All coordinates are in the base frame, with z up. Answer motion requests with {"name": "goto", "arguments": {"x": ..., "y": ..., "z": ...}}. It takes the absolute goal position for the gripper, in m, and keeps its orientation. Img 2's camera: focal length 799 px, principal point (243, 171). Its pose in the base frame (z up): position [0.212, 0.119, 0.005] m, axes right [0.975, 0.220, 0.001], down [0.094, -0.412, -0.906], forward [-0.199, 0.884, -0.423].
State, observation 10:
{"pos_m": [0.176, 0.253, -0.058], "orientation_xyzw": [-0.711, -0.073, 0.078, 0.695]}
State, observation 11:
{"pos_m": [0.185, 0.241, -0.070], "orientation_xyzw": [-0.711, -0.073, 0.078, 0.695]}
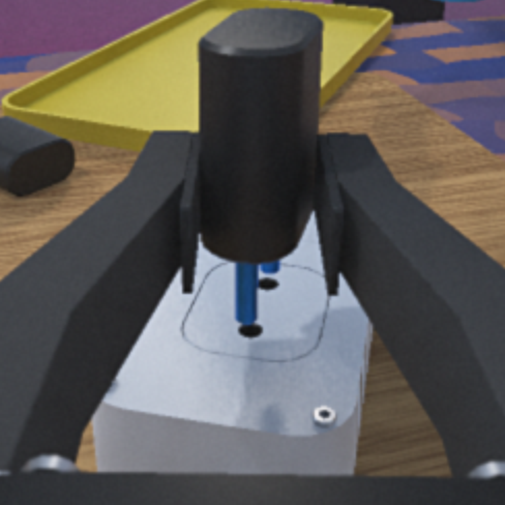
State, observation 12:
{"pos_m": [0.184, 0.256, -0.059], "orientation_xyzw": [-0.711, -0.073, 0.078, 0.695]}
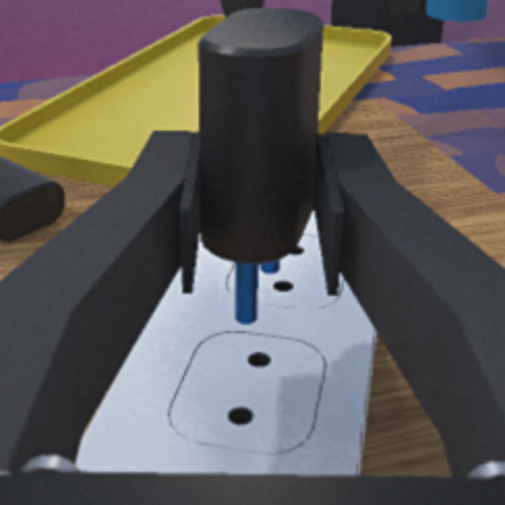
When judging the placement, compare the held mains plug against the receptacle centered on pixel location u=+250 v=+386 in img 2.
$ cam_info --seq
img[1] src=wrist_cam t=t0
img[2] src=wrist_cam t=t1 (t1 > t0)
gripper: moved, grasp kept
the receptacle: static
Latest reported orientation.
[-0.711, -0.073, 0.078, 0.695]

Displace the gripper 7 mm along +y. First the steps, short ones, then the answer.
Now at [0.184, 0.256, -0.059]
Move by [0.000, 0.007, 0.000]
x: 0.184 + 0.000 = 0.184
y: 0.256 + 0.007 = 0.263
z: -0.059 + 0.000 = -0.059
Answer: {"name": "goto", "arguments": {"x": 0.184, "y": 0.263, "z": -0.059}}
